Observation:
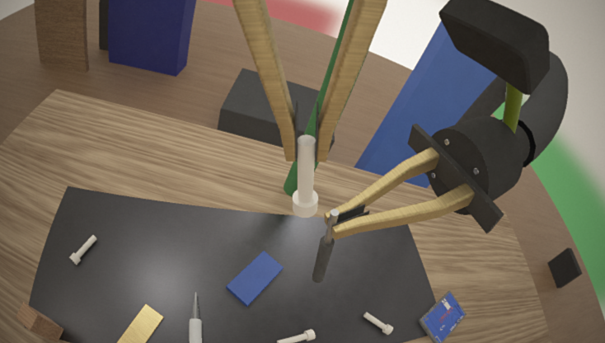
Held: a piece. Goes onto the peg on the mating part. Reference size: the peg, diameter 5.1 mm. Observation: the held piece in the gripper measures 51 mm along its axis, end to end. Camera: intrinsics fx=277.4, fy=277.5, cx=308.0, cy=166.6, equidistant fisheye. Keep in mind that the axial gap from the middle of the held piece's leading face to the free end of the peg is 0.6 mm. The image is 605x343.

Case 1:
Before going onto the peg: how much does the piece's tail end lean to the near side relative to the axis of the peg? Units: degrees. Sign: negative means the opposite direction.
1
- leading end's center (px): [305, 208]
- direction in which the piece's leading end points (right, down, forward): [-0.02, 0.72, 0.69]
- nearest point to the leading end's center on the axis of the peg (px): [334, 211]
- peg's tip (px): [334, 212]
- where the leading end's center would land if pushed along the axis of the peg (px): [305, 208]
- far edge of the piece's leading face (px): [307, 198]
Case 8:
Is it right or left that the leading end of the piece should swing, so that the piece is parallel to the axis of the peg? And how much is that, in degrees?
left, 3 degrees
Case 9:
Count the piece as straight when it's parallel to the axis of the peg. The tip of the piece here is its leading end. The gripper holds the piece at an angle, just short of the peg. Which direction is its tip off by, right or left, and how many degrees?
Right, 3 degrees
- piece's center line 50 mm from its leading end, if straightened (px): [312, 141]
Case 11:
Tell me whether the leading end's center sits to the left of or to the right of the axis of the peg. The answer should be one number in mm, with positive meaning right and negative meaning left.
-17.8
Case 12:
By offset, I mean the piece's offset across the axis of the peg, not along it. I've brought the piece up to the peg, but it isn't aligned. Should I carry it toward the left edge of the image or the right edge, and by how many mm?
The right edge, 17.8 mm
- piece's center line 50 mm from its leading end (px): [306, 141]
